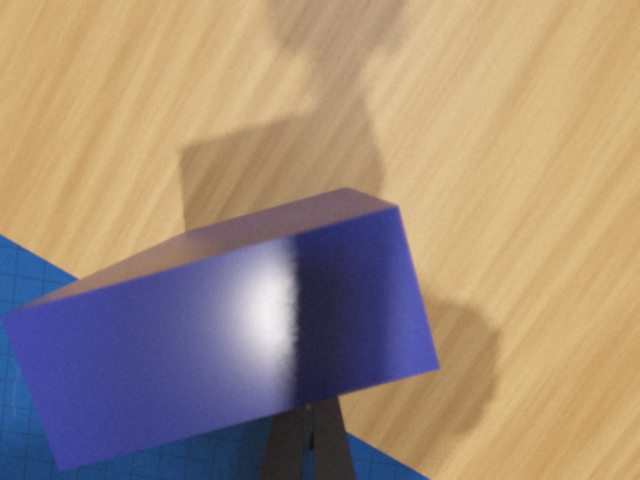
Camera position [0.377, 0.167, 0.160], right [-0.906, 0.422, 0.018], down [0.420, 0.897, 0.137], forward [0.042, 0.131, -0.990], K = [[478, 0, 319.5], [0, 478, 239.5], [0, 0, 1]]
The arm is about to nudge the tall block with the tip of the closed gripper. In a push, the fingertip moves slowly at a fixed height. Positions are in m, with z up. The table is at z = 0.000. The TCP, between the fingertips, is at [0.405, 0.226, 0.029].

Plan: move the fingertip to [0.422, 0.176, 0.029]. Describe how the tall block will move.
It slides, and turns clockwise by about 30° (seen from above).
